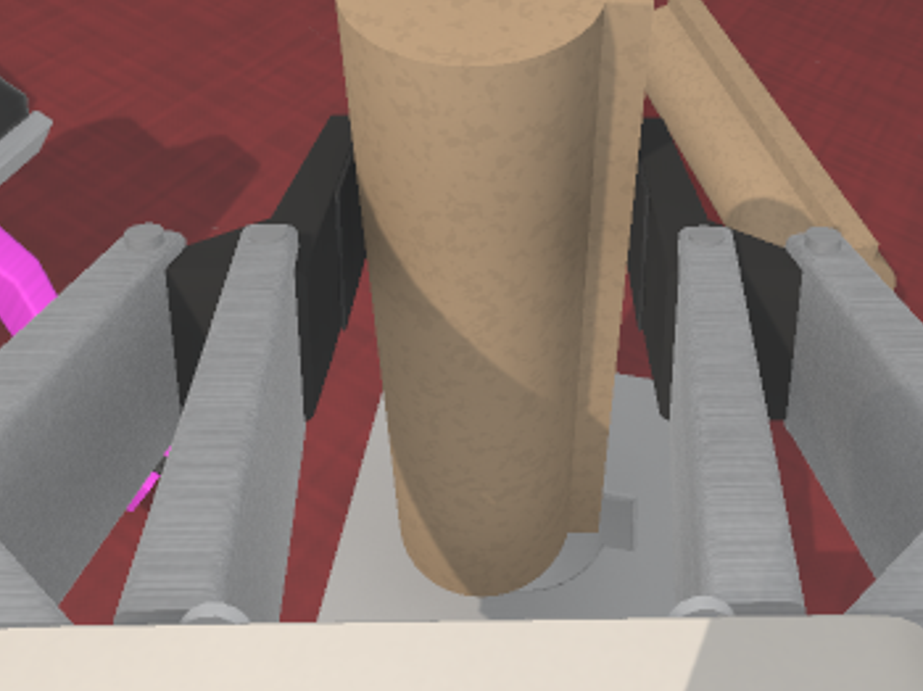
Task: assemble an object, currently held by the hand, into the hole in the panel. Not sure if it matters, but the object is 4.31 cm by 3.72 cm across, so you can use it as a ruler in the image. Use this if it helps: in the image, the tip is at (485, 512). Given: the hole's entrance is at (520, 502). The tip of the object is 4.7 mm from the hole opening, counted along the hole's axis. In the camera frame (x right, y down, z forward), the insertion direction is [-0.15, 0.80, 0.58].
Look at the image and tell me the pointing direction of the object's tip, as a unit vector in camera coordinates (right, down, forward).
[-0.04, 0.76, 0.64]
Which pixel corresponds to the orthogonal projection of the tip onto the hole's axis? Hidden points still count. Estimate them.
(522, 490)
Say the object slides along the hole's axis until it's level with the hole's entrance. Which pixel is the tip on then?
(483, 524)
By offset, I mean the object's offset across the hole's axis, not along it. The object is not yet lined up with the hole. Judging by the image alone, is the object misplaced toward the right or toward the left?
Toward the left
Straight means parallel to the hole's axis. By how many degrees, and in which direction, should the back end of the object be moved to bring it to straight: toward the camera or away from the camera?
5°, away from the camera
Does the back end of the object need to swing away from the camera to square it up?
Yes
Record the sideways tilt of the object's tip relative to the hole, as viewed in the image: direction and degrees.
Right, 6°
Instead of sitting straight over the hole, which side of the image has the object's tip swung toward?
Right
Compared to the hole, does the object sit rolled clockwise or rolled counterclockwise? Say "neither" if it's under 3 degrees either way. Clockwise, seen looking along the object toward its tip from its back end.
counterclockwise
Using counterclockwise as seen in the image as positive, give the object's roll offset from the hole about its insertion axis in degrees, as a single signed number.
7
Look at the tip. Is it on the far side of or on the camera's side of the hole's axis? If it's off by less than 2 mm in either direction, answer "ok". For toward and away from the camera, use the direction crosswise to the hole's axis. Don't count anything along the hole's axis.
camera's side
